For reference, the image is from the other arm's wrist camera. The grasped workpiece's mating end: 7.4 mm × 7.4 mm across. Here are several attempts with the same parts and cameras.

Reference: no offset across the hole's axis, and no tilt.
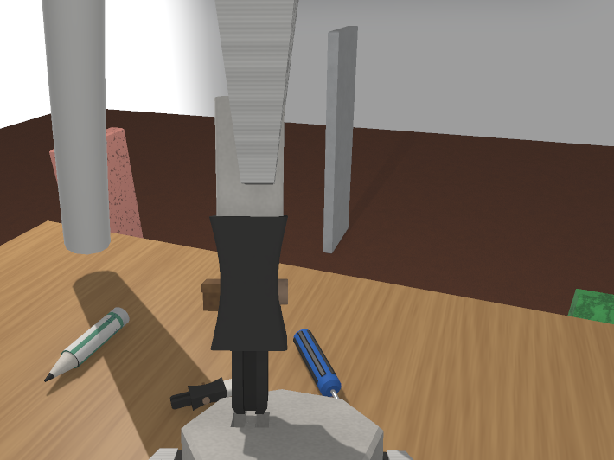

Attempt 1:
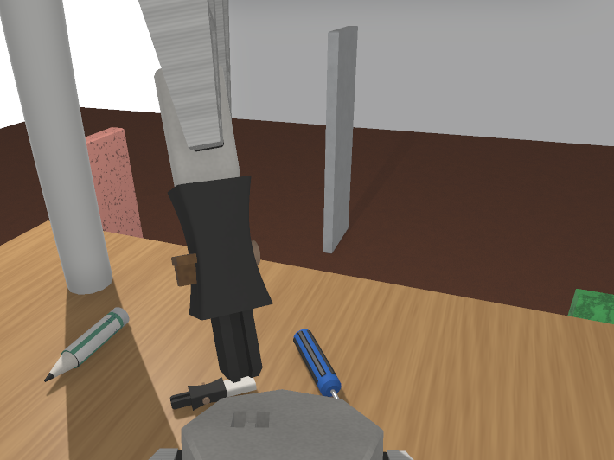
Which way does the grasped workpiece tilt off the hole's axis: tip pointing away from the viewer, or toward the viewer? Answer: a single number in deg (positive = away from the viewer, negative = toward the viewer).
-3

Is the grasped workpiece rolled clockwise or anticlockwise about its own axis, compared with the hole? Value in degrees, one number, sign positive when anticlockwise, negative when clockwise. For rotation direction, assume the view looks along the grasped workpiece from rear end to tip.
23

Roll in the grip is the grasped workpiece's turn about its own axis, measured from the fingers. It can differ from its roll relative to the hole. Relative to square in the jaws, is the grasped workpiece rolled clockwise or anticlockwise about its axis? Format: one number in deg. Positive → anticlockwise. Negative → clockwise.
23
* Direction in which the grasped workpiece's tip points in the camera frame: [0.17, 0.98, 0.04]
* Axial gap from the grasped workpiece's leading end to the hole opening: 9.6 mm

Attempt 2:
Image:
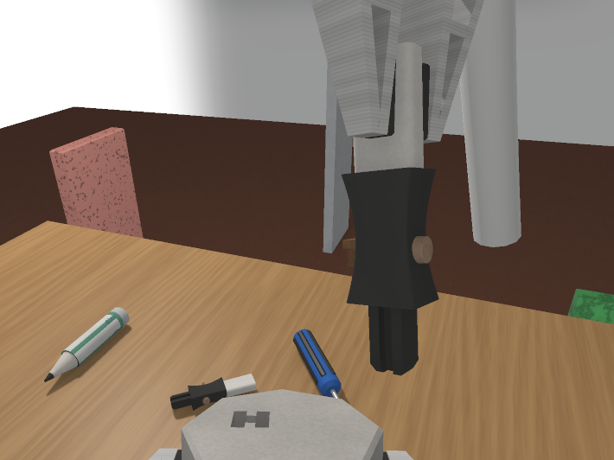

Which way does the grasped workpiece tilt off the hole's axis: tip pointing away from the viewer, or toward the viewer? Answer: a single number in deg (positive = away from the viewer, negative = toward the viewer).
-1

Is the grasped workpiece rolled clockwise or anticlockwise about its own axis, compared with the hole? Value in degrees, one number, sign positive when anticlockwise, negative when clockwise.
-39

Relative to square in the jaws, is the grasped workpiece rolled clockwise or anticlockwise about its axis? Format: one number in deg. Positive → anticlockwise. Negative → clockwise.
12
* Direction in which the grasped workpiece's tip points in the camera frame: [0.05, 1.00, 0.08]
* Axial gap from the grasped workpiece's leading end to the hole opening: 11.5 mm

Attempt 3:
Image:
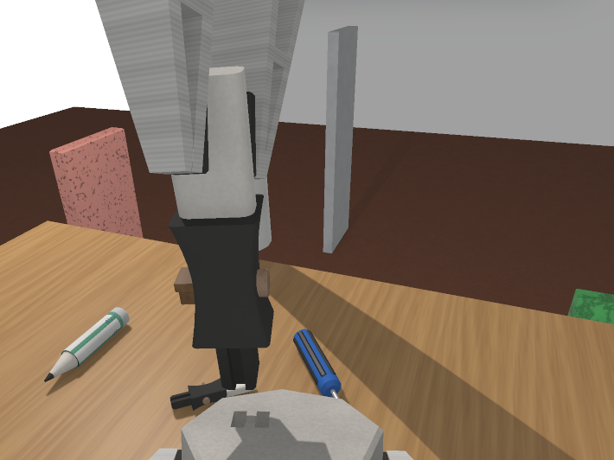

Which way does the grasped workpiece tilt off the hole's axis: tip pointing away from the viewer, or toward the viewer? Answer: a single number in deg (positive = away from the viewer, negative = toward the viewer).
24

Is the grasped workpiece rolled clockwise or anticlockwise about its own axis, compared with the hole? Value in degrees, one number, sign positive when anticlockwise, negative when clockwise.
-4

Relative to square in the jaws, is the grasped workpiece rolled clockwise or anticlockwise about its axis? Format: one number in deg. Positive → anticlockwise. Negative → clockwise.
20

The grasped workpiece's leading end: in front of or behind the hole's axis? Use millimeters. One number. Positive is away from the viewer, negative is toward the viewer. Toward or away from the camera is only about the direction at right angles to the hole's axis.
3.2
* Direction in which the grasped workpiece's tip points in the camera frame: [0.07, 0.87, 0.49]
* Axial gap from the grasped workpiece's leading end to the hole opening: 7.5 mm

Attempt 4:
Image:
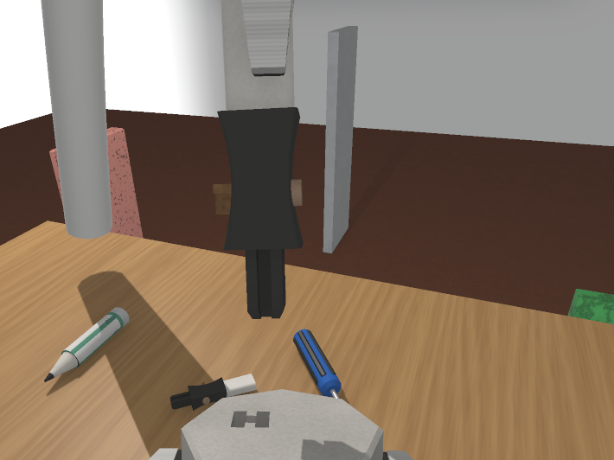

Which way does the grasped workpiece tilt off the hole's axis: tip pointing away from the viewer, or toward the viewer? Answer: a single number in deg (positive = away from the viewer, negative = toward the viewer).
1

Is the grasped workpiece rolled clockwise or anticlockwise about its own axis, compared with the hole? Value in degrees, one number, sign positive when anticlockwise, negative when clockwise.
-5

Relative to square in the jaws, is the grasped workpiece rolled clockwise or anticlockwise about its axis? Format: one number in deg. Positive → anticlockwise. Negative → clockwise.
-5

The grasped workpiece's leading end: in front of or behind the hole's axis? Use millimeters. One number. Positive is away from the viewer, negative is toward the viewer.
-0.3
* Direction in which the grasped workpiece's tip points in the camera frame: [0.03, 0.99, 0.11]
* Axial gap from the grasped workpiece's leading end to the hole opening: 23.0 mm

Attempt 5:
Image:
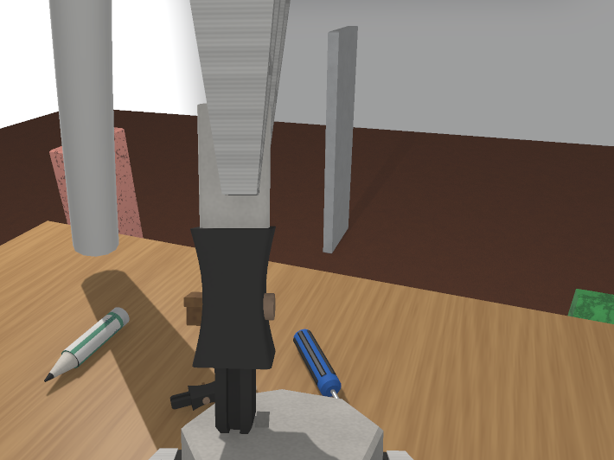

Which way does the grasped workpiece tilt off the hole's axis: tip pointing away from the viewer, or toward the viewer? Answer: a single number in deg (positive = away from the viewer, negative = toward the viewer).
0

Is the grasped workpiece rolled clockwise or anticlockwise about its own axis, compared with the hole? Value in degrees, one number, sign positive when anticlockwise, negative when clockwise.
-3

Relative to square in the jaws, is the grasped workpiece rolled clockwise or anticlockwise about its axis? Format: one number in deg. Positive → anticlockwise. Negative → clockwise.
-2

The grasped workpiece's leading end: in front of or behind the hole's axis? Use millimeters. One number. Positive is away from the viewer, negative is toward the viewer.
-4.0
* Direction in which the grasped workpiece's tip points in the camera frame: [0.00, 1.00, 0.10]
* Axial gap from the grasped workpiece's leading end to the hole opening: 0.1 mm

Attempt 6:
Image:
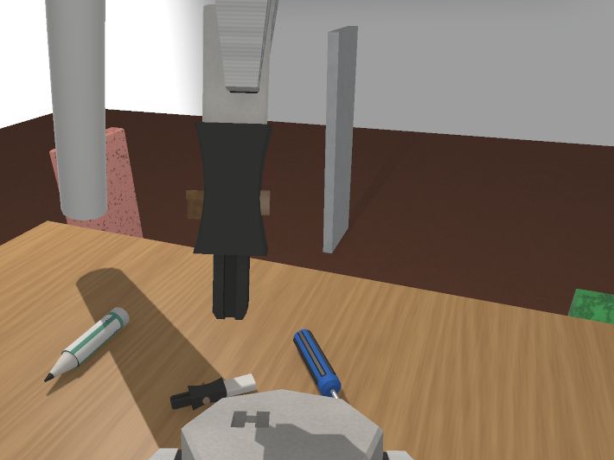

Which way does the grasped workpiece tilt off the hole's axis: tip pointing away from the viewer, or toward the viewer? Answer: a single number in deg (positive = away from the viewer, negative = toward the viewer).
2

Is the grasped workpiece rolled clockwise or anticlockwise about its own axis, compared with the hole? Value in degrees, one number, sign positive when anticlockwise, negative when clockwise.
0

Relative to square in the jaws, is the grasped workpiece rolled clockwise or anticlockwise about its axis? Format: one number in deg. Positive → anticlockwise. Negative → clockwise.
0

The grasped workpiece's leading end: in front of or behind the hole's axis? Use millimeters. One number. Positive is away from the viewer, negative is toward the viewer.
6.4
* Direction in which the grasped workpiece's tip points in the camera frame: [-0.03, 0.99, 0.12]
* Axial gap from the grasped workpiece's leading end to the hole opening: 21.3 mm

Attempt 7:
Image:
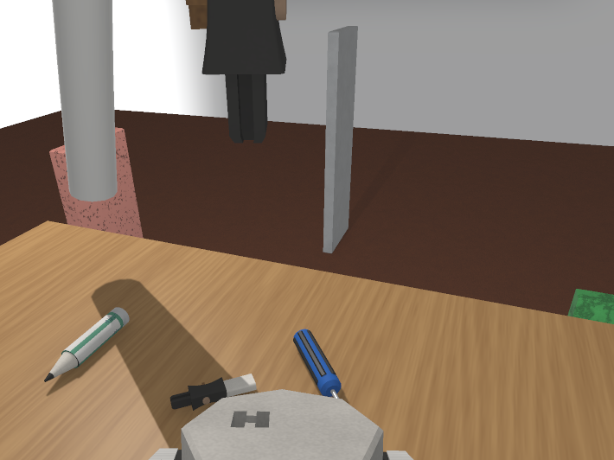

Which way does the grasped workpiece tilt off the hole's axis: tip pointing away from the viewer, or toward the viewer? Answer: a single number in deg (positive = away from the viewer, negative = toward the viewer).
28

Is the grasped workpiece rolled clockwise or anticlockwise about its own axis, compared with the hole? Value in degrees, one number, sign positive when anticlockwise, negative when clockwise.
-2

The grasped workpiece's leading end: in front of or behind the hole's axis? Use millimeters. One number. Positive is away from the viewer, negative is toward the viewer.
3.8
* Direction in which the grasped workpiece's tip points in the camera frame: [0.02, 0.83, 0.56]
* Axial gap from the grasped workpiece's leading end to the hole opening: 60.6 mm
